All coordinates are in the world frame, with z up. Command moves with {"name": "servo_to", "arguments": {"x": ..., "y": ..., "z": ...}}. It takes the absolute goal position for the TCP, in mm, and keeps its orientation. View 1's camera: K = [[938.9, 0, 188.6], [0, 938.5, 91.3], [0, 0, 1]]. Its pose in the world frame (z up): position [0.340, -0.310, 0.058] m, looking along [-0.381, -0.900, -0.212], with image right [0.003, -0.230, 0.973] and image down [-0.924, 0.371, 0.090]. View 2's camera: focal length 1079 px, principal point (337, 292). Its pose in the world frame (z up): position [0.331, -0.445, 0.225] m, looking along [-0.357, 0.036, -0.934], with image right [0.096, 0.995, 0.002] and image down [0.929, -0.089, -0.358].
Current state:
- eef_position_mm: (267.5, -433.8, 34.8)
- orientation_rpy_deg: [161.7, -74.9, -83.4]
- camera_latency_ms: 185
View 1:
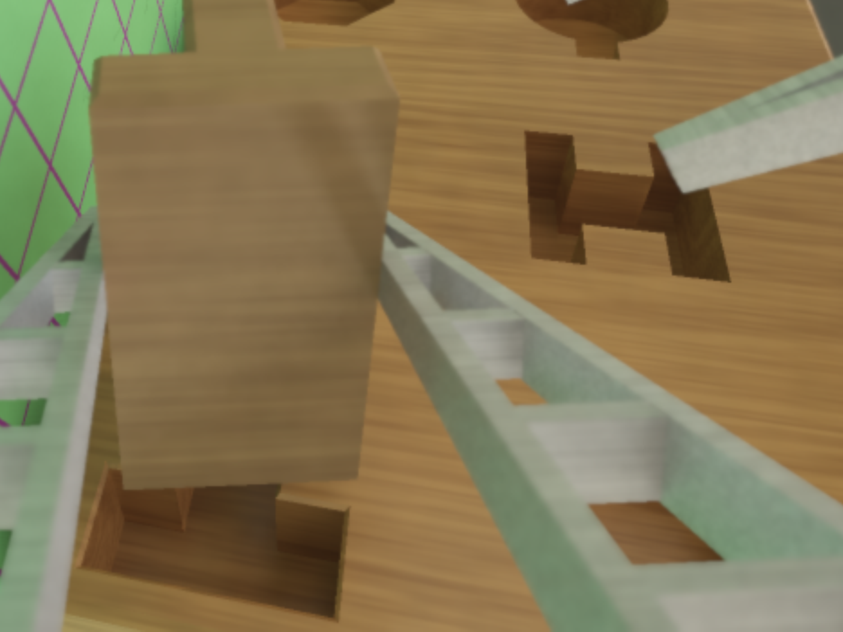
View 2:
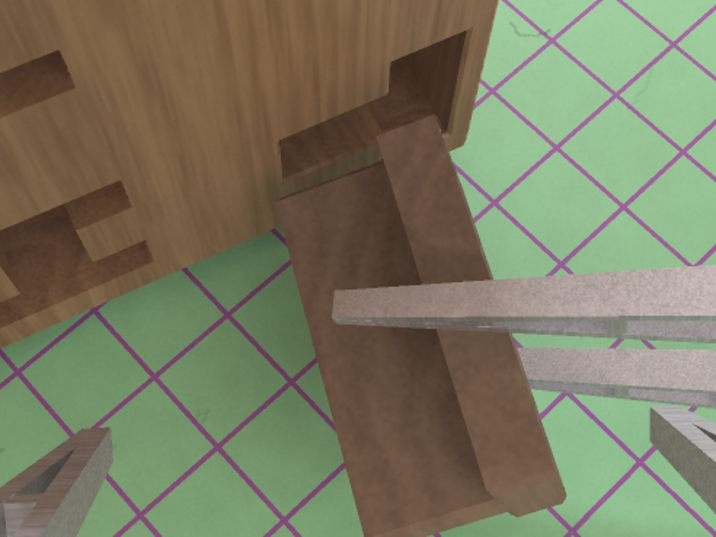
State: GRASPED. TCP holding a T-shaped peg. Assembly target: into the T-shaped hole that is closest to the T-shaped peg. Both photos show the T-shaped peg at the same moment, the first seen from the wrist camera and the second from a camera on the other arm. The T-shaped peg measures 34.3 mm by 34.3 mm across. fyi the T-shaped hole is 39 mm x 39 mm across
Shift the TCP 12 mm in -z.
{"name": "servo_to", "arguments": {"x": 267.5, "y": -433.8, "z": 22.8}}

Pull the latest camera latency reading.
185 ms

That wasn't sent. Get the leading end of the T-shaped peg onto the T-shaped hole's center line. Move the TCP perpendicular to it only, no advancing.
{"name": "servo_to", "arguments": {"x": 265.2, "y": -427.6, "z": 34.8}}
